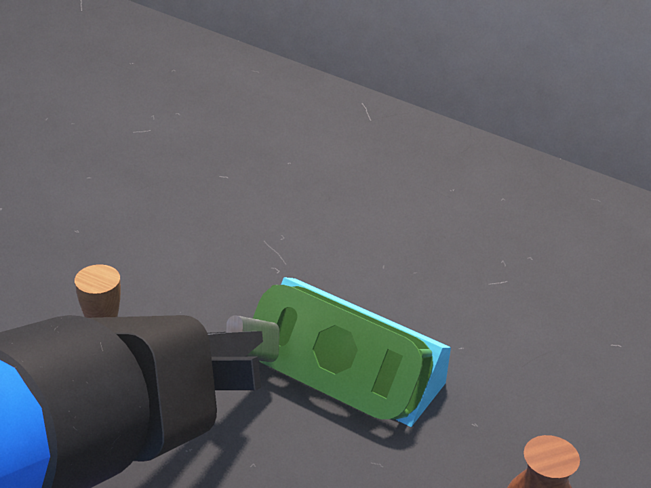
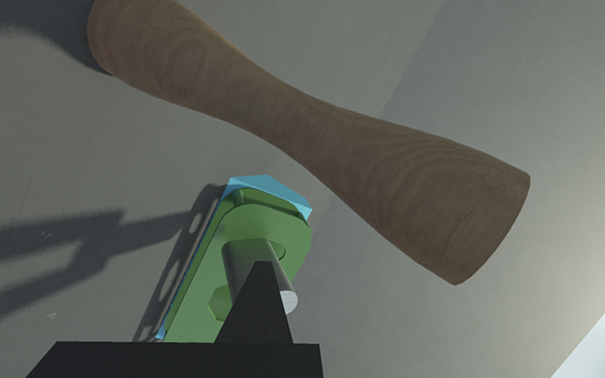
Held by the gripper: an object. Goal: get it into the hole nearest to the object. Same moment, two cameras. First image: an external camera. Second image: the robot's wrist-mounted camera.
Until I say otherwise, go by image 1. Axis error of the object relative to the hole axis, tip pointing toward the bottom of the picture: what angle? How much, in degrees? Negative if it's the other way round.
5
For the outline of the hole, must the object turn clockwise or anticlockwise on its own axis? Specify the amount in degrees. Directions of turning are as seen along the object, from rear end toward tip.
clockwise, 24°
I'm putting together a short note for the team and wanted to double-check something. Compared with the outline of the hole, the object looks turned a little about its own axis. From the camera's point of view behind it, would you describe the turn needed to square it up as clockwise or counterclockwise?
Clockwise
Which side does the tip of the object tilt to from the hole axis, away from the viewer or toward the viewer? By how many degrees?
toward, 3°
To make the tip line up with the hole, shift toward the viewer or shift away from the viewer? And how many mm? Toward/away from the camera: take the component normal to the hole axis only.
toward, 5 mm
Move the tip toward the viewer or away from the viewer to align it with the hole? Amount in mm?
toward, 5 mm
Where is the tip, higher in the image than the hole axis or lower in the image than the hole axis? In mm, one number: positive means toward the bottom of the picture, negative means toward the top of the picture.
9
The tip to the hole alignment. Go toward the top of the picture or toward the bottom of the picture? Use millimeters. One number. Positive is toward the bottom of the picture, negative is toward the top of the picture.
-9
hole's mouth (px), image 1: [284, 326]
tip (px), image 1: [271, 342]
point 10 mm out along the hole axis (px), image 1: [277, 326]
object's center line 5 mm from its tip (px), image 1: [266, 341]
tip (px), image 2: [246, 249]
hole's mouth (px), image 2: [263, 249]
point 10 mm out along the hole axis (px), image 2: [266, 260]
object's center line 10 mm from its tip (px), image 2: [250, 260]
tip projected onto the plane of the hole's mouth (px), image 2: [245, 240]
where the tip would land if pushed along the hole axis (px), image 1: [276, 342]
